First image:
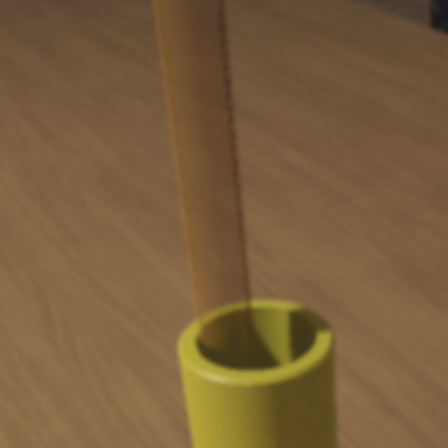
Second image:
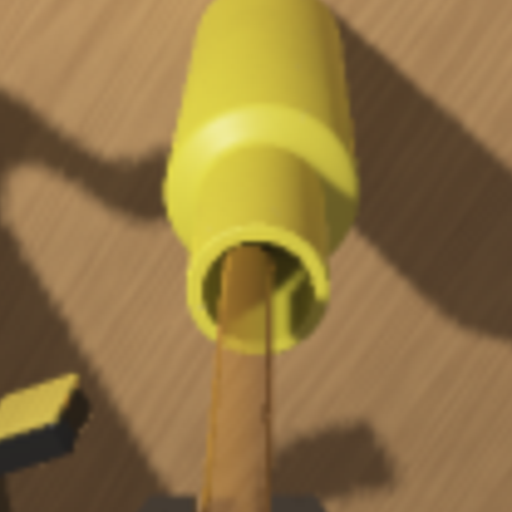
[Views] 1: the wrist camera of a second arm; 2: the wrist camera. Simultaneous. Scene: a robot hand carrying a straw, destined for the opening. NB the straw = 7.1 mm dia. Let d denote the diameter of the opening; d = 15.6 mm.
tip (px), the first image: (227, 334)
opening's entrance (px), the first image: (256, 337)
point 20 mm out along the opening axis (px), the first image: (242, 188)
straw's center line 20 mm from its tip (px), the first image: (210, 185)
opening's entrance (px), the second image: (257, 292)
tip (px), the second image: (248, 268)
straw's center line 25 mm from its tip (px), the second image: (244, 359)
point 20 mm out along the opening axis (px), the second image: (254, 364)
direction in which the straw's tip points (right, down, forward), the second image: [0.00, -0.29, 0.96]
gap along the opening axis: 0 mm
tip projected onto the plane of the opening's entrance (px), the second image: (248, 268)
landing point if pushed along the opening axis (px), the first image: (227, 335)
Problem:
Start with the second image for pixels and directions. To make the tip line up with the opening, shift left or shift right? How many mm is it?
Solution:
1 mm right
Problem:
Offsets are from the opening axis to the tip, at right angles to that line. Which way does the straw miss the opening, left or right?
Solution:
left
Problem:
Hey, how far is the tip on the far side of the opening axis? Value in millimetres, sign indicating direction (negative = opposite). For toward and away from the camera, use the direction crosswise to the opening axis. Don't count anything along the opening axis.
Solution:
-4
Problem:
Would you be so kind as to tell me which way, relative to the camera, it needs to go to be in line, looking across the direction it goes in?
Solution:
Away from the camera
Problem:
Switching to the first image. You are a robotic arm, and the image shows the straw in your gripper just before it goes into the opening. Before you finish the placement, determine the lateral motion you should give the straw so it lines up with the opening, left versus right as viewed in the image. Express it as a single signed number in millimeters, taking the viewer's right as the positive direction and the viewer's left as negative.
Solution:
+4 mm
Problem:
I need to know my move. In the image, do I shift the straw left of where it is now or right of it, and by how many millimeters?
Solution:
Right of it, 4 mm
